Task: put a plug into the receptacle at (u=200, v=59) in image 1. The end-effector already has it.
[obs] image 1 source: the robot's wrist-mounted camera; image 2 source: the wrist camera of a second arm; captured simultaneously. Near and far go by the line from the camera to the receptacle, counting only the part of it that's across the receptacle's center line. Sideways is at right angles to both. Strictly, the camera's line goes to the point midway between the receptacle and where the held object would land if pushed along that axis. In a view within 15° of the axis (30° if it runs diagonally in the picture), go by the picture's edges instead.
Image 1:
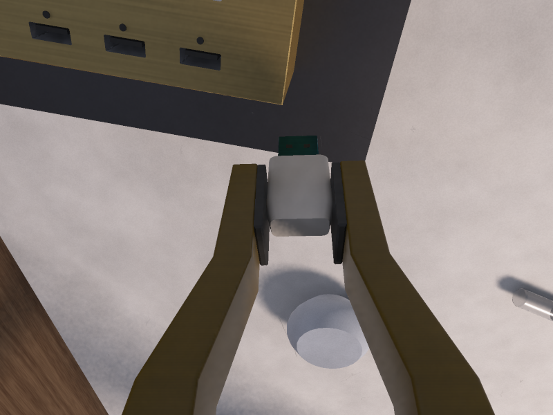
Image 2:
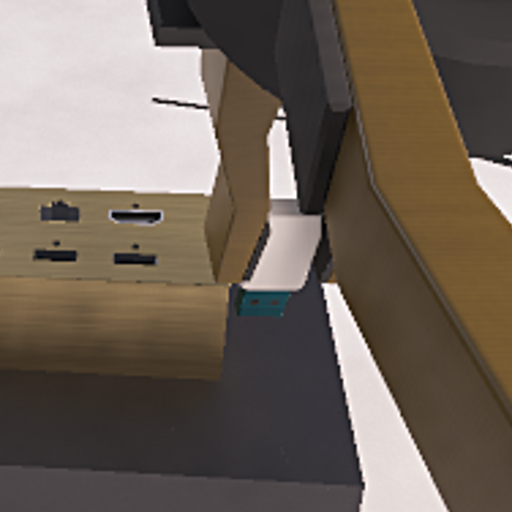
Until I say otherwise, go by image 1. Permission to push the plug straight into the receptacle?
No. Tilt the plug's tail end 9.2° left and 4.4° toward the camera, pivoting on its tip. Twist it 9.6° clockwise, as seen from its tail end. Shift the plug 37.0 mm left and 7.4 mm toward the camera. Then guide it straight in.

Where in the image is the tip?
[298, 141]

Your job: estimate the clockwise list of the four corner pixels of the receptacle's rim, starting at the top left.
[179, 47], [221, 54], [220, 70], [179, 63]

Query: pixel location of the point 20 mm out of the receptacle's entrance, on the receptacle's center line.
[177, 81]

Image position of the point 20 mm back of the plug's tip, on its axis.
[298, 182]

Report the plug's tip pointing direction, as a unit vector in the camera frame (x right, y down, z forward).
[0.02, -0.69, 0.72]

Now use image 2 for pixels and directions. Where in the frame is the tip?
[257, 310]

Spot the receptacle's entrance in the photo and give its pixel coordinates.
[135, 259]

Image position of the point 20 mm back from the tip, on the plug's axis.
[275, 257]

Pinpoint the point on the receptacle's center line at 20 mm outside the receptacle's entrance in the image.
[137, 201]

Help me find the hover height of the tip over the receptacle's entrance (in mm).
1.0 mm

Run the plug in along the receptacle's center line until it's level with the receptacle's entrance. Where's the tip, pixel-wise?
[257, 313]

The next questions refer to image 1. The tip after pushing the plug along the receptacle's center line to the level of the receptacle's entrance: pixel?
[298, 140]

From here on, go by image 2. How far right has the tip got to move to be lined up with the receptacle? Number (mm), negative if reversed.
-33.6

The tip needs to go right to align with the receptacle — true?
No
